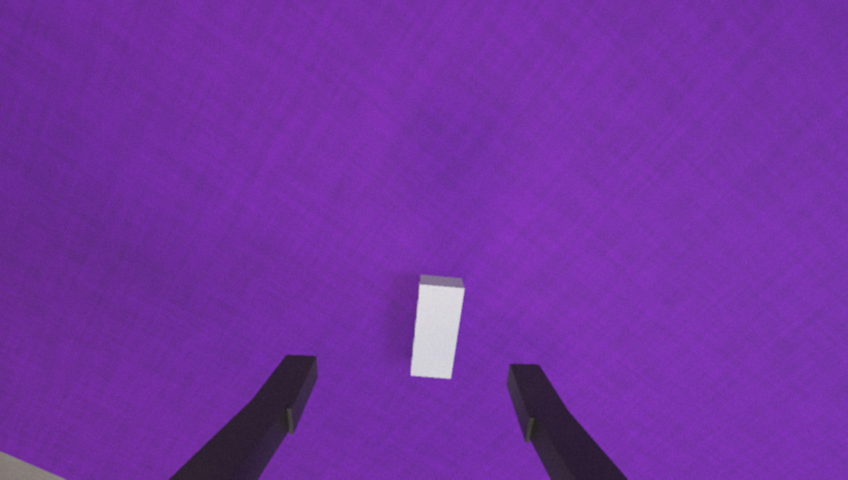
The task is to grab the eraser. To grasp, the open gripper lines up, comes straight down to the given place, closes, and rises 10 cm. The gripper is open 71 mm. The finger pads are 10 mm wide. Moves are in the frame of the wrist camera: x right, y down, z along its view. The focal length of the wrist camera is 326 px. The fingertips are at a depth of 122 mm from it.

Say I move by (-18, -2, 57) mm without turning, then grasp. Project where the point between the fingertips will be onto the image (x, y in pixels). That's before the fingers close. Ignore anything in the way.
(384, 325)

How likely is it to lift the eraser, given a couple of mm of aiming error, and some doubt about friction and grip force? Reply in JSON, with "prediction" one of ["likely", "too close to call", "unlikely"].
{"prediction": "unlikely"}

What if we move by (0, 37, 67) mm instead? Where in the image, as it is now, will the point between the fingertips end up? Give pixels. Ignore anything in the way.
(416, 388)

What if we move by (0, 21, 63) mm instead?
(416, 363)

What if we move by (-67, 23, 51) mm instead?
(290, 376)

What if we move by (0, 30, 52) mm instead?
(416, 387)

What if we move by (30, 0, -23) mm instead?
(509, 399)

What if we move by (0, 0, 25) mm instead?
(414, 347)
